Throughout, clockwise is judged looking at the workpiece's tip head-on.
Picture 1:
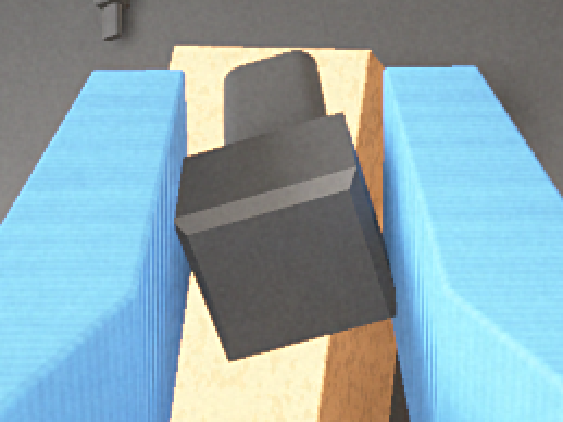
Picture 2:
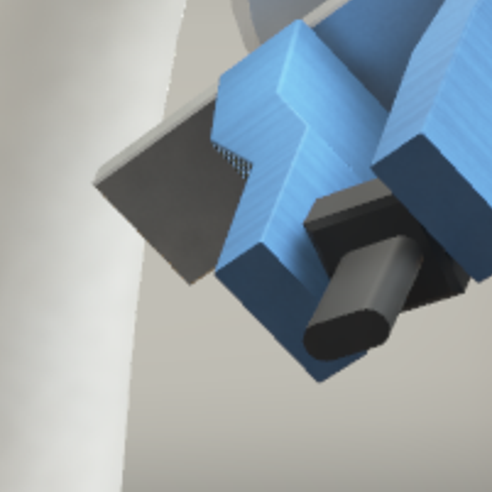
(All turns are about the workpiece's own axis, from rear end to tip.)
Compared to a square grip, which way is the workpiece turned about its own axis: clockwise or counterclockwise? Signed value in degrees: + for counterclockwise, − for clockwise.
-16
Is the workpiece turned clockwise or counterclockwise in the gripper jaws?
clockwise
